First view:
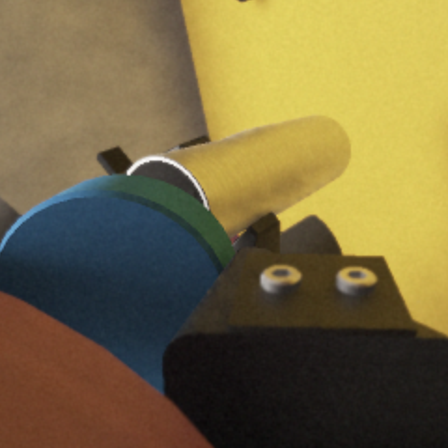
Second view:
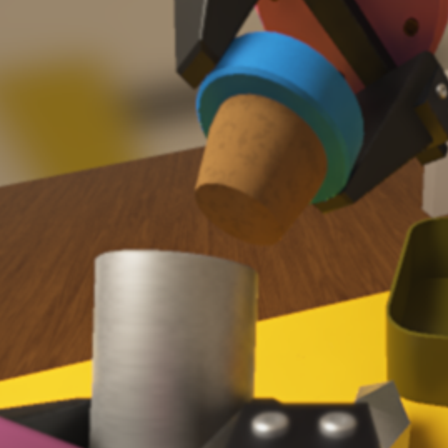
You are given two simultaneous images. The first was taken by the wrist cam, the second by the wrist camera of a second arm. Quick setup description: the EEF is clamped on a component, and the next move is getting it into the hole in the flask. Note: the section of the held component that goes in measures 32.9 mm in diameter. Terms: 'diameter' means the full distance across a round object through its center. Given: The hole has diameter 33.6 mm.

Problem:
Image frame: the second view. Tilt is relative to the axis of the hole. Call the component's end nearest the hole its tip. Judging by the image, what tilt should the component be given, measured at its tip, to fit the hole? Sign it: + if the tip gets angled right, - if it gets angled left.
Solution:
22.1°
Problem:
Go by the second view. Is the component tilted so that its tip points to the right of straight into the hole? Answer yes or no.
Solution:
no
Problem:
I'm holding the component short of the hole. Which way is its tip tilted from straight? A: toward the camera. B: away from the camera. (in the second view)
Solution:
A
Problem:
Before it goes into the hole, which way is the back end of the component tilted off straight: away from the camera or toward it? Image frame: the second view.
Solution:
The back end is tilted 11.1° away from the camera.
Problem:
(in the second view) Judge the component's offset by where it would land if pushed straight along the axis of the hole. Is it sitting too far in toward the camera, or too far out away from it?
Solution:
Too far out away from it
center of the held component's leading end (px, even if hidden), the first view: (166, 235)
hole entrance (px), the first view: (163, 212)
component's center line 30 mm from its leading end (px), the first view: (125, 287)
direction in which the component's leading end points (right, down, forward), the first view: [-0.01, -0.28, 0.96]
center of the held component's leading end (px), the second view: (238, 217)
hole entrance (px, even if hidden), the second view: (182, 268)
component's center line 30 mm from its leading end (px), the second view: (280, 133)
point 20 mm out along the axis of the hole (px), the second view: (185, 185)
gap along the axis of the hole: 16.1 mm
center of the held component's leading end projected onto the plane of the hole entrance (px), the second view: (236, 277)
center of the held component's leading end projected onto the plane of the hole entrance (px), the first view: (202, 218)
